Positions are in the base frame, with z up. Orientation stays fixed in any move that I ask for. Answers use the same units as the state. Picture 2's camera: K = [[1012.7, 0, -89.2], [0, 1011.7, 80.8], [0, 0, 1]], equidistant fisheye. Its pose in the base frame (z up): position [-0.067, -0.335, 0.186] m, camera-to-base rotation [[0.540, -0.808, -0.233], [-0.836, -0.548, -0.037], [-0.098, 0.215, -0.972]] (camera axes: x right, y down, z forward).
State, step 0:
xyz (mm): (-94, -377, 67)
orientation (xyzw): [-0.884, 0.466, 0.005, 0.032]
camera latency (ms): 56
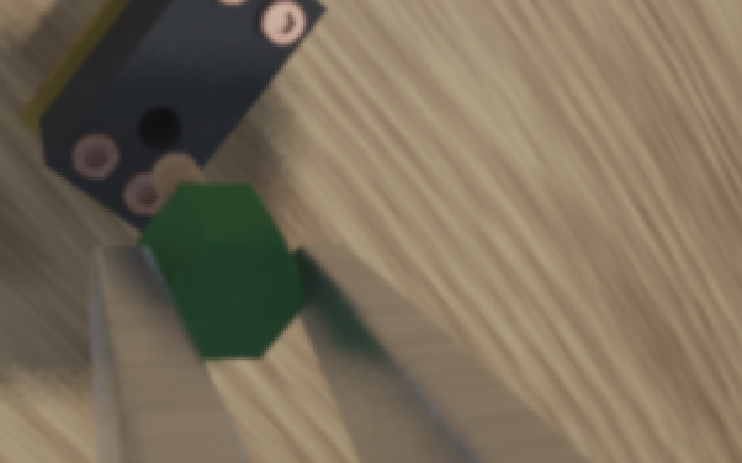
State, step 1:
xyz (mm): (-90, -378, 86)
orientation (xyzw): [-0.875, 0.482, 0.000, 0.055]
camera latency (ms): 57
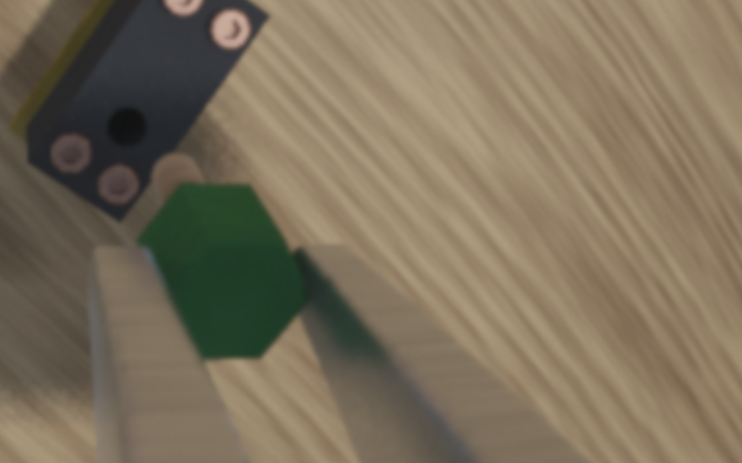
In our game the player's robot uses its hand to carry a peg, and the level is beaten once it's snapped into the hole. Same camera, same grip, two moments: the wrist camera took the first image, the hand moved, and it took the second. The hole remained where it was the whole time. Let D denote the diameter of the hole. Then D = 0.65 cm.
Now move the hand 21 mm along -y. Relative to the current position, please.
(0, -21, 0)

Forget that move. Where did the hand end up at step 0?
(-94, -377, 67)

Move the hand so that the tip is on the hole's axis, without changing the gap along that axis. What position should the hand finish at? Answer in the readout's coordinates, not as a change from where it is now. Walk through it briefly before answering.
Now at (-90, -378, 86)
Move by (-3, 1, 0)
x: -90 - 3 = -93
y: -378 + 1 = -377
z: 86 + 0 = 86
So: (-93, -377, 86)

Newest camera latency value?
57 ms
